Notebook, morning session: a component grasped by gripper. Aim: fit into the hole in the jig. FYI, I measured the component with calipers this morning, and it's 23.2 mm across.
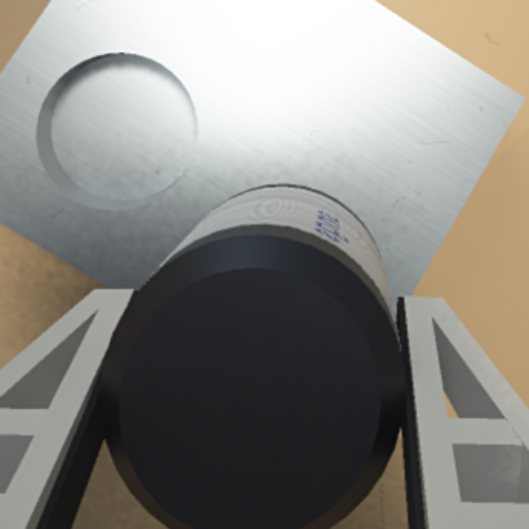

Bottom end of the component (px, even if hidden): [282, 286]
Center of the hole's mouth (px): [118, 130]
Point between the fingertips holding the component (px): [269, 315]
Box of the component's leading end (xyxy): [197, 199, 367, 374]
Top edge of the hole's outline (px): [120, 52]
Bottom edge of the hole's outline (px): [116, 210]
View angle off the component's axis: 16 deg
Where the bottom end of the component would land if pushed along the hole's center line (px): [273, 217]
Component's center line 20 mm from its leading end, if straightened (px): [290, 351]
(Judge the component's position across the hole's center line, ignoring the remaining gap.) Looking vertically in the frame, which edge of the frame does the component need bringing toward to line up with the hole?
The top edge
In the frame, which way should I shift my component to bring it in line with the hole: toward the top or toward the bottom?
top
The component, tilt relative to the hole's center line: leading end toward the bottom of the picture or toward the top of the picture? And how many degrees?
0 deg
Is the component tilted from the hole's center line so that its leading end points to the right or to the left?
Right
